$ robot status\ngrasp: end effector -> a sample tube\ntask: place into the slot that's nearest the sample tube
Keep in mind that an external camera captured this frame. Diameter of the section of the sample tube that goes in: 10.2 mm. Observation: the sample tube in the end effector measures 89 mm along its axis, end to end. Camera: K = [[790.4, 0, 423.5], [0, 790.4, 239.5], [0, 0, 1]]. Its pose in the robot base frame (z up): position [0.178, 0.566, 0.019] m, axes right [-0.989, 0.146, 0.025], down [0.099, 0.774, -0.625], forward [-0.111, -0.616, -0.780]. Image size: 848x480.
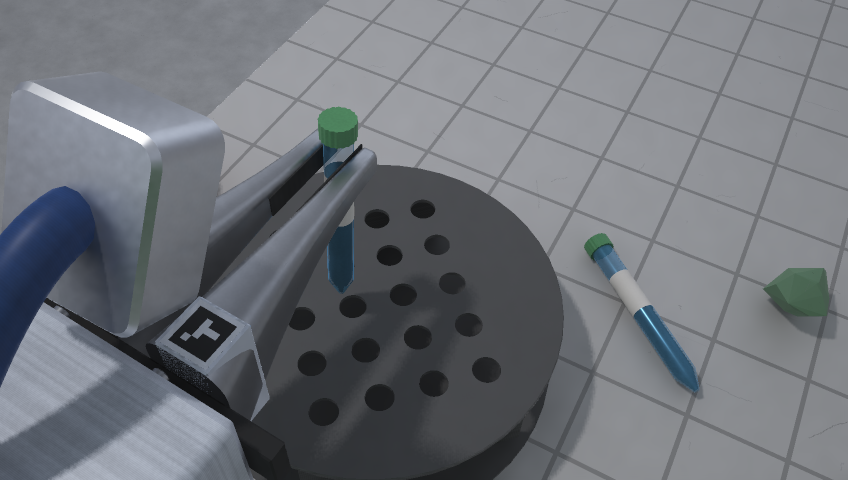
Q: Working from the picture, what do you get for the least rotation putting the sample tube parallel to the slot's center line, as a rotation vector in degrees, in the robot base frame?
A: [-3, 3, 0]
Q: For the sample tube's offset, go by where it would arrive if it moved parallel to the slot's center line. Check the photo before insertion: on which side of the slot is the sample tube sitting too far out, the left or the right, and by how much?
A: The left, 4.0 mm
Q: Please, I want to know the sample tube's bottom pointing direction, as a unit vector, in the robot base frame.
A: [0.05, 0.05, -1.00]
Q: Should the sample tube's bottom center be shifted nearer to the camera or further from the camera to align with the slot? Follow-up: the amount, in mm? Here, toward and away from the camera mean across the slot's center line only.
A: Nearer, 1.8 mm
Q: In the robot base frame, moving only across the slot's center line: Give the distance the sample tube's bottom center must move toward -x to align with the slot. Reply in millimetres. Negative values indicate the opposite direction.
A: 4.0
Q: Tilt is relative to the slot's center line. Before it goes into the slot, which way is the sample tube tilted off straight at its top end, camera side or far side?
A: Far side
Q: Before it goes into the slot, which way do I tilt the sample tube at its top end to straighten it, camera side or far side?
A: Camera side
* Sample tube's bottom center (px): (341, 291)
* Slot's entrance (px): (352, 306)
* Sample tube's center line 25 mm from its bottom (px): (340, 250)
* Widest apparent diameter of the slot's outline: 28 px
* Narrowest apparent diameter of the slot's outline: 23 px
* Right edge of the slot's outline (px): (366, 305)
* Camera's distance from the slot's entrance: 32.7 cm
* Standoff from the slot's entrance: 8.9 mm
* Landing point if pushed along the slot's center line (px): (342, 303)
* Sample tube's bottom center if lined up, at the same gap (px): (351, 294)
